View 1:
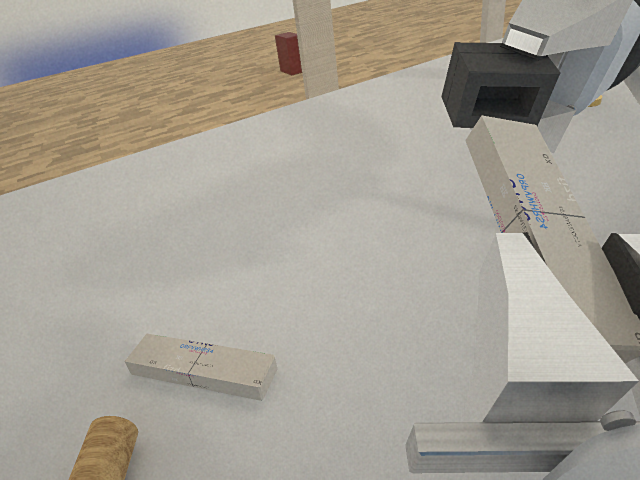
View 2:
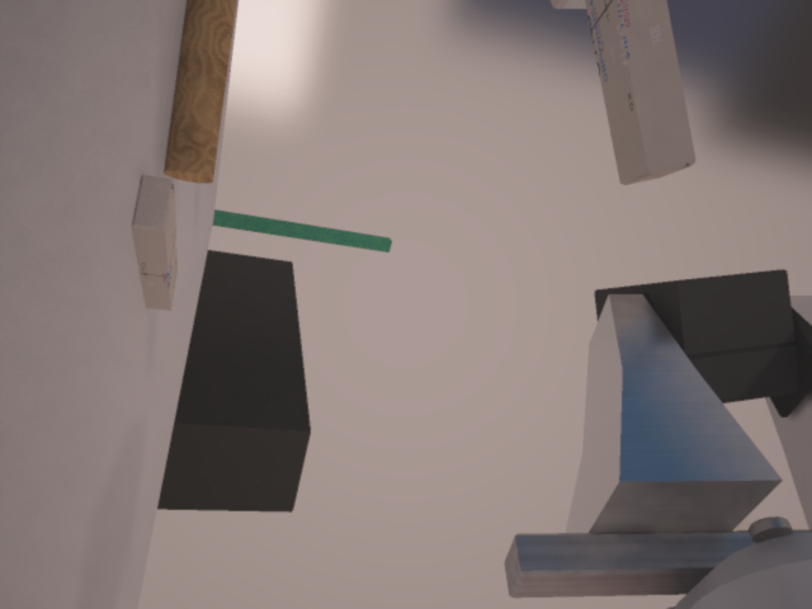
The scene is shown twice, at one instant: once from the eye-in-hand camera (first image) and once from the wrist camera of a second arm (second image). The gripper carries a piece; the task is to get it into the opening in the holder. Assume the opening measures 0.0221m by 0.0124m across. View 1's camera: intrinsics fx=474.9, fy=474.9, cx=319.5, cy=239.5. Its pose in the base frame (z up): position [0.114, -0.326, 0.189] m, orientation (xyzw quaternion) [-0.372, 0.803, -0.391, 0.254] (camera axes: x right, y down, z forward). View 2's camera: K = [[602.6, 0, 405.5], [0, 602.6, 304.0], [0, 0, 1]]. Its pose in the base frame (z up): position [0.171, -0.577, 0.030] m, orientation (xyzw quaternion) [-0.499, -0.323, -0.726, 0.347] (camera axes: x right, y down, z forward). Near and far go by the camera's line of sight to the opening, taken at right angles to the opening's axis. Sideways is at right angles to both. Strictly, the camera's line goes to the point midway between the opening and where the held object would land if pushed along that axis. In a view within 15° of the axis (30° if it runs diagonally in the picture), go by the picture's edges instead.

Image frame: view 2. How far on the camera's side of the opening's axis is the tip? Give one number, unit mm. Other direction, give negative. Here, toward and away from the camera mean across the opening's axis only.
-11.3
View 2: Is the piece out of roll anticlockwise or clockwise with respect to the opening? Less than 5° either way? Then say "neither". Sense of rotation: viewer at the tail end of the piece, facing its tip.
Clockwise
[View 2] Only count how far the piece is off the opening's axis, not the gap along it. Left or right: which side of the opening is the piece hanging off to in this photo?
left
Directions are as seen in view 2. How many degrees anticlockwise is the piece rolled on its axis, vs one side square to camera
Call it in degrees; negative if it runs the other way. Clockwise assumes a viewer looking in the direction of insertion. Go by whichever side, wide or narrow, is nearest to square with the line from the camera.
21
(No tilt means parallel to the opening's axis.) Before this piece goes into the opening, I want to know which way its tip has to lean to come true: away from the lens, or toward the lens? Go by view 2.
Toward the lens
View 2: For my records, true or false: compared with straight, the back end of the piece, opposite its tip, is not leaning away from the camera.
True
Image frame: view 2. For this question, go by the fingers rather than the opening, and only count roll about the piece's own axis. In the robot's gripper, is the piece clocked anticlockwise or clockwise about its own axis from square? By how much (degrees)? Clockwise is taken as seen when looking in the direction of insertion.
Clockwise, 13°
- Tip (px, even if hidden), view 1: (499, 131)
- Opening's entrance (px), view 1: (505, 101)
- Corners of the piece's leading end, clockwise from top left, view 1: (481, 116), (531, 124), (516, 144), (468, 137)
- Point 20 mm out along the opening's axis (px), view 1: (522, 133)
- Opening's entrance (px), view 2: (679, 280)
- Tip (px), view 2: (656, 176)
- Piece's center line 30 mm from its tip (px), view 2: (632, 48)
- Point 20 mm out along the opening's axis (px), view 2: (669, 188)
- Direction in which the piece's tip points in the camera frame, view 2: [0.21, 0.98, 0.06]
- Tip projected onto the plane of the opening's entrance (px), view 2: (667, 282)
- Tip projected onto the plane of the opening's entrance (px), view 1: (479, 91)
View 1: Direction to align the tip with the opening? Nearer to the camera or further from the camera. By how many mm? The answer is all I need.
Further, 10.0 mm
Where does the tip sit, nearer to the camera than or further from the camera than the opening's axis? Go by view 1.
Nearer
